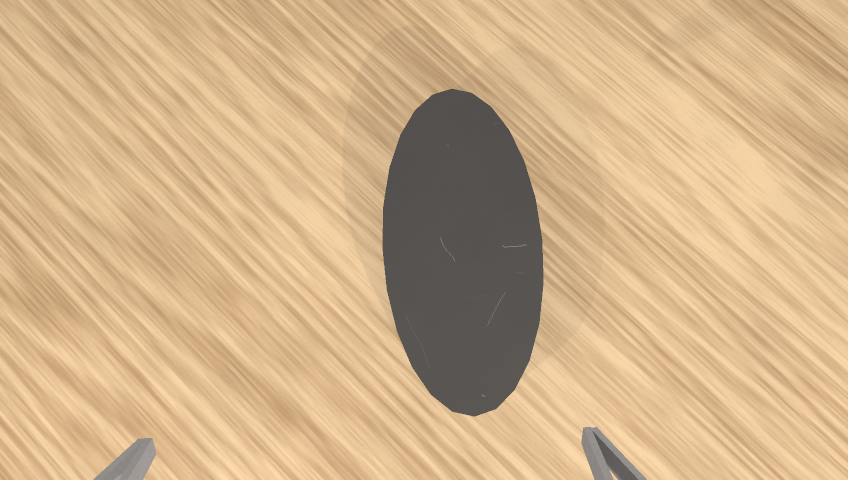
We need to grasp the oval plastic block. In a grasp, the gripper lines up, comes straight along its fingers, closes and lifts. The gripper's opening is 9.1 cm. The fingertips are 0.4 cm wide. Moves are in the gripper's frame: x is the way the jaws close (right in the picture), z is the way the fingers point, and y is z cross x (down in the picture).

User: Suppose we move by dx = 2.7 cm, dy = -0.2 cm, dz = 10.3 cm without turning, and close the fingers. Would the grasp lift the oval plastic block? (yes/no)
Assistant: yes

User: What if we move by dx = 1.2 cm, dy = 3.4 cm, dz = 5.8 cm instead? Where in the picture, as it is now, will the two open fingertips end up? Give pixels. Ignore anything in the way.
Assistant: [284, 397] and [560, 390]

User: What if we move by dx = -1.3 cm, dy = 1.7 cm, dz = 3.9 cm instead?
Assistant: [176, 394] and [495, 386]

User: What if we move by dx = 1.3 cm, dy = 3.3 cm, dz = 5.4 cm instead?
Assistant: [284, 402] and [566, 396]

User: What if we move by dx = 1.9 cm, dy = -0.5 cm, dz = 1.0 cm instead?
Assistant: [252, 394] and [656, 384]
